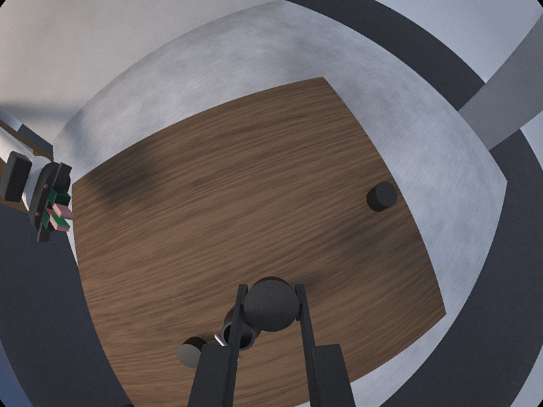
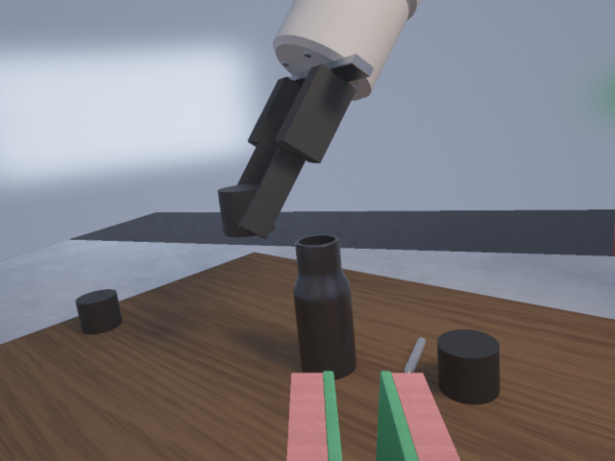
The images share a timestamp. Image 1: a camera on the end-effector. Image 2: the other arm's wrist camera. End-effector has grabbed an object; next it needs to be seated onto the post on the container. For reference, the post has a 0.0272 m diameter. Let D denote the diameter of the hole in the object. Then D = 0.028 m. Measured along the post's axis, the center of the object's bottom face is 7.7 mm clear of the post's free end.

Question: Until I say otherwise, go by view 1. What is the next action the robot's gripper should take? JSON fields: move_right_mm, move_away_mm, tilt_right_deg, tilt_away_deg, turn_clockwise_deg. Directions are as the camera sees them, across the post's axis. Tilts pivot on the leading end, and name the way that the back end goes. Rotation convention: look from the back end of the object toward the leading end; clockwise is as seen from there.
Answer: {"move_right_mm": -15.5, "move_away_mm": 39.6, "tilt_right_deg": 0, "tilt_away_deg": 0, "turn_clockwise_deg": 0}
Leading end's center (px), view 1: [271, 298]
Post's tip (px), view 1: [237, 336]
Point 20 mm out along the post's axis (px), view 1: [233, 345]
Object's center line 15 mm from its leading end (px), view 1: [271, 302]
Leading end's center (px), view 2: [249, 230]
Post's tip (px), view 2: [317, 240]
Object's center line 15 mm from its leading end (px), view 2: [246, 207]
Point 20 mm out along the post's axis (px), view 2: [314, 208]
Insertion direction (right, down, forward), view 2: [0.10, 0.97, 0.22]
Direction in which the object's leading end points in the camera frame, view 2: [0.09, 0.97, 0.21]
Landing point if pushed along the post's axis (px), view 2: [251, 242]
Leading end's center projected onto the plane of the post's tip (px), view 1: [271, 296]
